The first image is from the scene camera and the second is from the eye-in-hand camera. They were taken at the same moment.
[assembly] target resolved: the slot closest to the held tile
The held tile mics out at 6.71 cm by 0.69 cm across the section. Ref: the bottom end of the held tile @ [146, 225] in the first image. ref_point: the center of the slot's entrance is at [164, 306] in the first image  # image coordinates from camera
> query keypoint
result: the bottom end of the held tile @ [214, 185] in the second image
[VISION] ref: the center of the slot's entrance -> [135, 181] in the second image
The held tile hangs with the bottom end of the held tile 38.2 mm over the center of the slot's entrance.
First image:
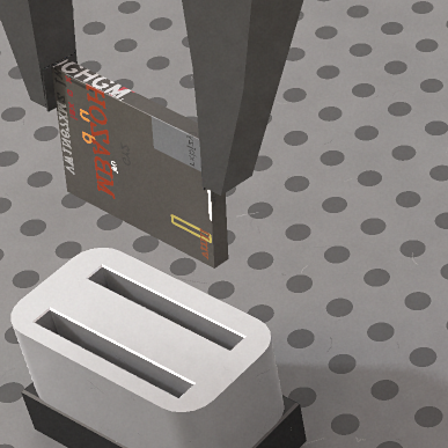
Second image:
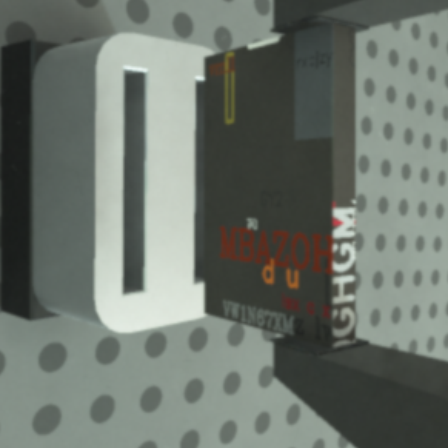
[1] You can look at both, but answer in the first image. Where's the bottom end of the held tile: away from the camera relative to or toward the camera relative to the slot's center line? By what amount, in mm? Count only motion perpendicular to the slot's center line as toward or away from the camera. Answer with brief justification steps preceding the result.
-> The first image: leading end at [146, 225], slot at [164, 306]
The second image: leading end at [214, 185], slot at [135, 181]
Let g be the gap along the axis, d the offset away from the first image's camera, and s the offset to the right in the first image
s ≈ 1.0 mm
In the first image it looks 28.4 mm out along the axis: 0.73 g + 0.68 d = 28.4
In the second image it looks 20.3 mm out along the axis: 0.56 g - 0.49 d - 0.67 s = 20.3
Solving: g = 38.2 mm, d = 0.8 mm
Answer: away, 0.8 mm
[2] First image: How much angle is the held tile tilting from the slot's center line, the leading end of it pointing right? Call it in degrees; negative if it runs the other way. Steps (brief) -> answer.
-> Leading end at [146, 225]
30 mm back along its center line: [140, 151]
If it were straight, that would be at [129, 156]
The difference has a component of 12.0 px right
At about 3.11 px/mm, that's 12.0 / 3.11 = 3.9 mm
Its rear end leans asin(3.9 / 30) = 7° that way, so its leading end points left
Answer: -7
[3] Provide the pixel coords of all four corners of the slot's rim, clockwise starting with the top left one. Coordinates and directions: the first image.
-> [87, 277], [102, 265], [244, 336], [230, 349]
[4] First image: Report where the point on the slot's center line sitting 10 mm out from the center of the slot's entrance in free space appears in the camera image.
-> [159, 286]
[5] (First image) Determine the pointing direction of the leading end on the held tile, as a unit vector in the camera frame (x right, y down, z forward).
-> [-0.12, 0.73, 0.67]
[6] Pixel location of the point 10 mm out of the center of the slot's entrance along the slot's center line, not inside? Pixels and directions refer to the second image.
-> [155, 182]
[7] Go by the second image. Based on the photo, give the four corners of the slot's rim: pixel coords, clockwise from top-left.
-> [125, 68], [146, 71], [145, 290], [123, 294]
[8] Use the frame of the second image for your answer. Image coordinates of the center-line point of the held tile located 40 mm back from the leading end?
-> [313, 185]
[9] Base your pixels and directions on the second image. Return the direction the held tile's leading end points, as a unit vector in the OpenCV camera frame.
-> [-0.67, 0.00, 0.75]
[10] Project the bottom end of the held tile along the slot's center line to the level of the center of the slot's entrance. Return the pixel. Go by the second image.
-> [131, 181]
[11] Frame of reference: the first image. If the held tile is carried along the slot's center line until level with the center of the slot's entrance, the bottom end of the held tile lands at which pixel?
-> [166, 304]
